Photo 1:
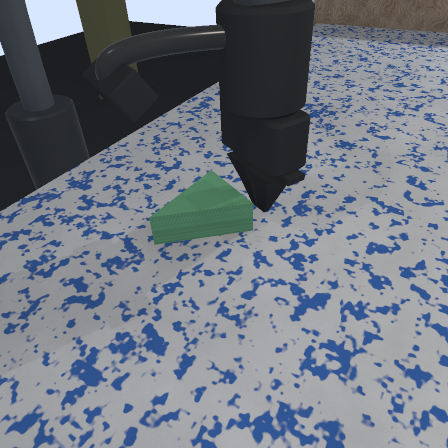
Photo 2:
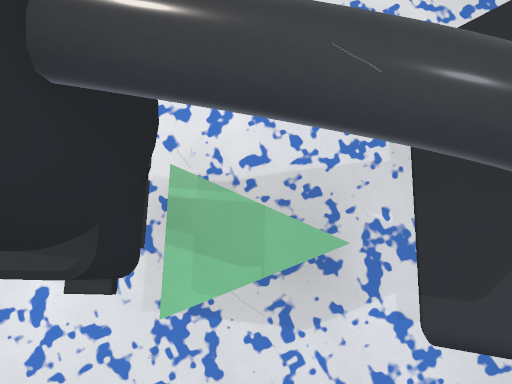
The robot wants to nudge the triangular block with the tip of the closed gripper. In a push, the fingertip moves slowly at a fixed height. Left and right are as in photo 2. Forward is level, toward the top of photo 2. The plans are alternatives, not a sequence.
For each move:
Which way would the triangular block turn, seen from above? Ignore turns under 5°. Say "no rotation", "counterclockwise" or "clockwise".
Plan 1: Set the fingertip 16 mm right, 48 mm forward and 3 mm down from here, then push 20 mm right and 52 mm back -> counterclockwise
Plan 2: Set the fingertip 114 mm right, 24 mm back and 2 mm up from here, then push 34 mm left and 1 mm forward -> no rotation
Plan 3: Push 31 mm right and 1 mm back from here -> clockwise
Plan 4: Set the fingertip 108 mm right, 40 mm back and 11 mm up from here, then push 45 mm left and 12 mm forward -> counterclockwise
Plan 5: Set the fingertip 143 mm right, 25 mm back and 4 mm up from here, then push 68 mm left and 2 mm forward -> no rotation
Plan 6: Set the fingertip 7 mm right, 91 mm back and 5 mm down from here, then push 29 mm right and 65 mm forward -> clockwise
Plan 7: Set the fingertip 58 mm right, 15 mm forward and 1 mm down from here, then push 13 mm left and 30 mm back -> no rotation
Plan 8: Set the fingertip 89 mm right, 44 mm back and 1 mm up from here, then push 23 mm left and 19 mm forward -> counterclockwise
